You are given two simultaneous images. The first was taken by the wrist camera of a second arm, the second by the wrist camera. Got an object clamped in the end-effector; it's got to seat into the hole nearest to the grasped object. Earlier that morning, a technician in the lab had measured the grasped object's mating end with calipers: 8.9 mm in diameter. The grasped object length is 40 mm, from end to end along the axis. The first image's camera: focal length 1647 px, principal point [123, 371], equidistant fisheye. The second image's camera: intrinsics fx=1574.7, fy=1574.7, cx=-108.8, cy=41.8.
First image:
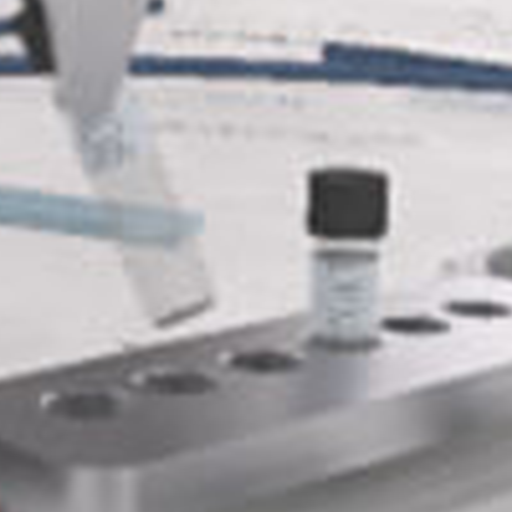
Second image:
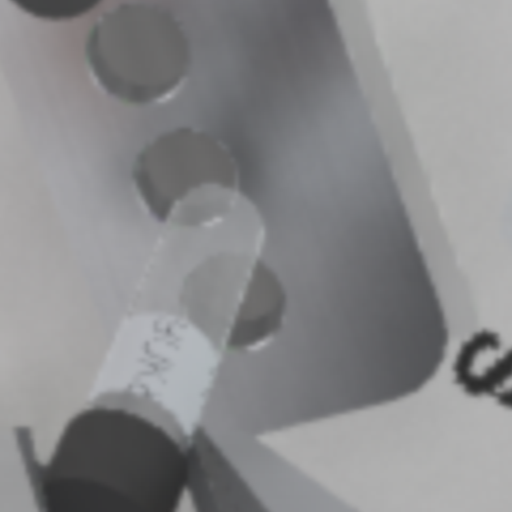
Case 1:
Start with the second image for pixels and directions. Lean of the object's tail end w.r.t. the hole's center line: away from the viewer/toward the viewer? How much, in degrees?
22 deg away
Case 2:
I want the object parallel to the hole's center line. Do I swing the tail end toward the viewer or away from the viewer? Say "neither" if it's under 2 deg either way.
Toward
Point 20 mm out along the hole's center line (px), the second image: [168, 242]
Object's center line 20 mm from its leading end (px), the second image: [163, 358]
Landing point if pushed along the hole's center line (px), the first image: [183, 391]
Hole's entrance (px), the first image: [179, 381]
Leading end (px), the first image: [184, 314]
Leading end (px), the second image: [219, 218]
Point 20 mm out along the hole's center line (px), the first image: [182, 218]
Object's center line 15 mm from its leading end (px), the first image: [135, 195]
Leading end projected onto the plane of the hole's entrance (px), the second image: [225, 190]
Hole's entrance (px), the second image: [186, 179]
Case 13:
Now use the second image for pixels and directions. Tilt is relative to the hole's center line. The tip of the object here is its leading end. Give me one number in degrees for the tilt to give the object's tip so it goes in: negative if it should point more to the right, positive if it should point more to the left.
+6°
